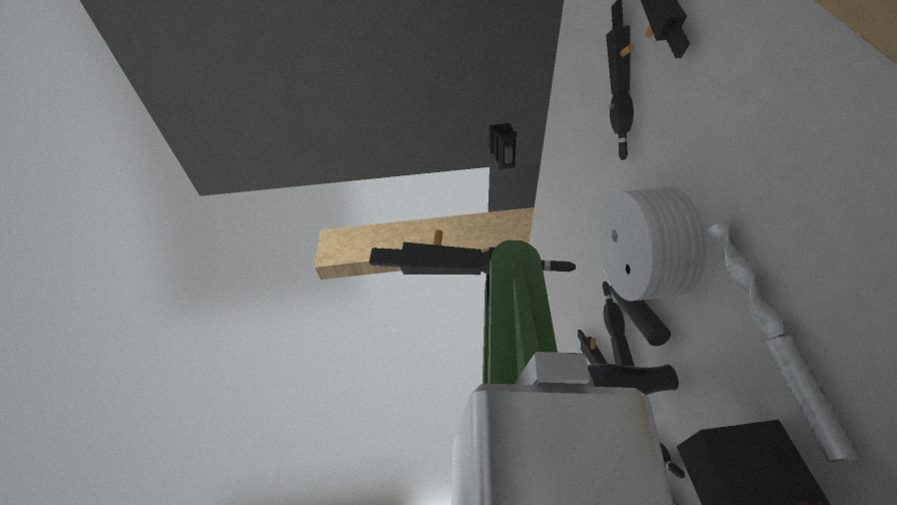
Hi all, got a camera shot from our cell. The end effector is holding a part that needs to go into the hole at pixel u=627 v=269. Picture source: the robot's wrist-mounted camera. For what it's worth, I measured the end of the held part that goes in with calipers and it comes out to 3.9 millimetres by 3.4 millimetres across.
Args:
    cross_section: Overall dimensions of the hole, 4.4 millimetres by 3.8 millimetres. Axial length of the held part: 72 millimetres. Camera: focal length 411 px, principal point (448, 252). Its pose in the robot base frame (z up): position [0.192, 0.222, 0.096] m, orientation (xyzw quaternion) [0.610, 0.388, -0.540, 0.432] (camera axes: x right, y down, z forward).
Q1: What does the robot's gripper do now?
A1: Tilt the part's back end 10° down in the image and 10° closer to the camera, pivoting on its tip. Turn it 5° counterclockwise, as seen from its back end. Move the part 3.1 mm down in the image and 33.0 mm farther from the camera. Then push it straight in.
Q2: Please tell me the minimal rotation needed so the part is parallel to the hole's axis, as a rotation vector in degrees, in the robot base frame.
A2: [-8, 12, 0]
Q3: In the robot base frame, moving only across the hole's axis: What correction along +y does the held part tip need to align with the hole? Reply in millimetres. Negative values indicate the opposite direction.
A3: -32.8
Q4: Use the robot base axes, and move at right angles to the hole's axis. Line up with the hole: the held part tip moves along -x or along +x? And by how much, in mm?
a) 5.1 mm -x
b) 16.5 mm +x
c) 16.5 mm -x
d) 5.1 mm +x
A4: a
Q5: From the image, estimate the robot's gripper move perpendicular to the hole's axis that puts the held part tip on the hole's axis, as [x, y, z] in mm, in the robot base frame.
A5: [-5.1, -32.8, 0.0]
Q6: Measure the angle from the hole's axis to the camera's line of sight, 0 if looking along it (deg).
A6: 64°
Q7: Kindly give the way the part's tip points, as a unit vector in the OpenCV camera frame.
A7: [0.99, 0.05, -0.15]
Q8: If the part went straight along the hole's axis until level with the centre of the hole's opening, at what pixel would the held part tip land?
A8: (672, 256)
